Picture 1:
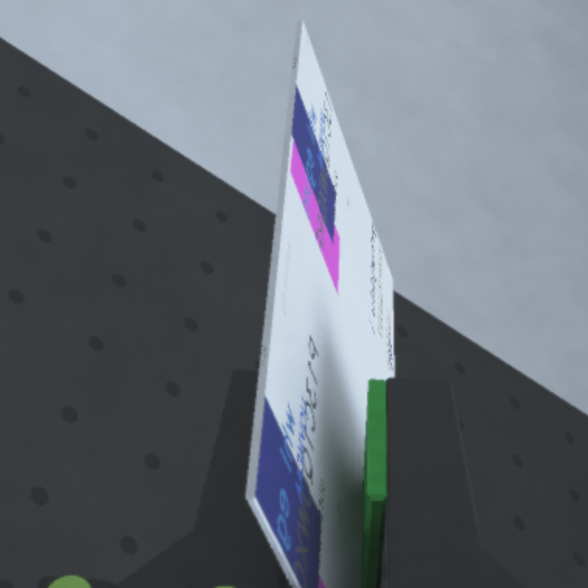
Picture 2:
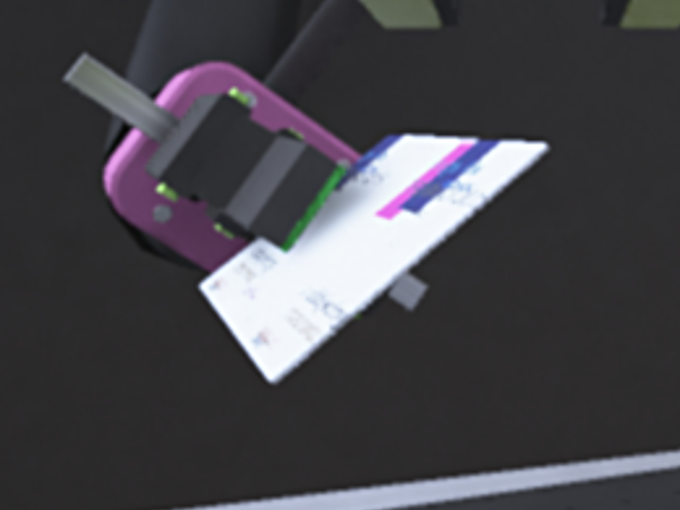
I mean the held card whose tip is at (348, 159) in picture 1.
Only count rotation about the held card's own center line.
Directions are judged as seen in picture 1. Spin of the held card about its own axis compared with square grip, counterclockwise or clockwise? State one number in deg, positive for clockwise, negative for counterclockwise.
-17
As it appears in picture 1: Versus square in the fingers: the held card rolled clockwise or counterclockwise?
Counterclockwise
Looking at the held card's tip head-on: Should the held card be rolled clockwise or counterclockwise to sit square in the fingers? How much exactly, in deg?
Counterclockwise, 17°
